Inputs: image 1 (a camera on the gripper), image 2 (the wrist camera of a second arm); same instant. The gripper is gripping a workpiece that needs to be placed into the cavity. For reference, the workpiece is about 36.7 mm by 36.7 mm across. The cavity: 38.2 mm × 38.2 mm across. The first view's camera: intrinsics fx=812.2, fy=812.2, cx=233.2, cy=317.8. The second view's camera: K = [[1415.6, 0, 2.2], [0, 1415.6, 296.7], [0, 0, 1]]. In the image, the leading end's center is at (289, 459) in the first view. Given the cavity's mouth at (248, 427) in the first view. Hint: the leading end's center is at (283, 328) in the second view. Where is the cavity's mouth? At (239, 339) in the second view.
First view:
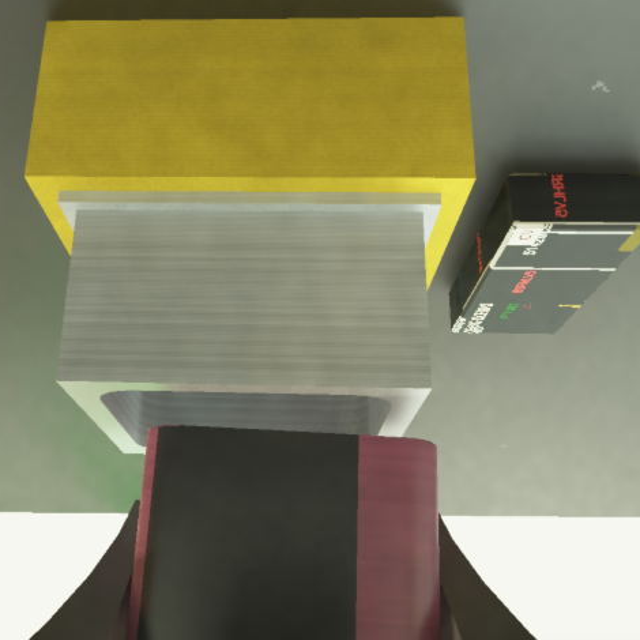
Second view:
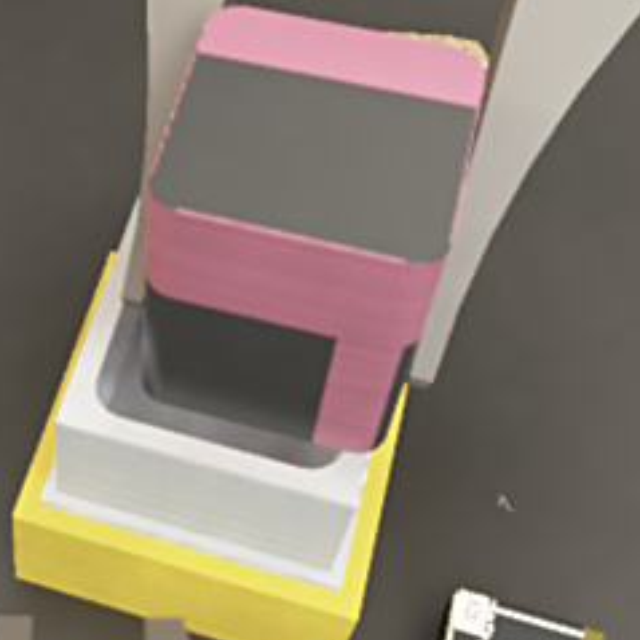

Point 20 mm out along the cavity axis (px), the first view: (243, 569)
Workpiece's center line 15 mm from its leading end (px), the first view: (284, 568)
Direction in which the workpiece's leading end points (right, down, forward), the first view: [0.07, -0.93, 0.35]
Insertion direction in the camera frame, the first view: [0.04, -0.94, 0.35]
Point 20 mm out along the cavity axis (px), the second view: (254, 264)
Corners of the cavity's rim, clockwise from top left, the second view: (153, 217), (384, 274), (336, 478), (85, 408)
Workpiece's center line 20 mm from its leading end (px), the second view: (297, 249)
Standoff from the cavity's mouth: 4.7 mm
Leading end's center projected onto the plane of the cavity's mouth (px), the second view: (279, 345)
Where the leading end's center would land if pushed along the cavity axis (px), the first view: (290, 426)

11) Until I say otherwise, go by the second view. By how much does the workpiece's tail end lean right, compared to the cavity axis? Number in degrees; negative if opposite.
-1.7

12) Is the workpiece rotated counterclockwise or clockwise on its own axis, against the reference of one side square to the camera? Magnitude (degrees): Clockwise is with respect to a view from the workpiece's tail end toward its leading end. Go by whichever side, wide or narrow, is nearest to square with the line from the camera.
Clockwise, 4.0°

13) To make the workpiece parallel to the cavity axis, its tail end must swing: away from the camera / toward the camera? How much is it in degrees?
Toward, 0.2°

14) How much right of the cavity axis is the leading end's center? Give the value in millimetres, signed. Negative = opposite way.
6.1

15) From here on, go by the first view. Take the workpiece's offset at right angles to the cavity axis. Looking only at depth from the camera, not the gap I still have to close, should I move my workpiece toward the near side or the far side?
Toward the far side.

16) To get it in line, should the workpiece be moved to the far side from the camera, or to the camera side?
To the far side from the camera, 1.0 mm.
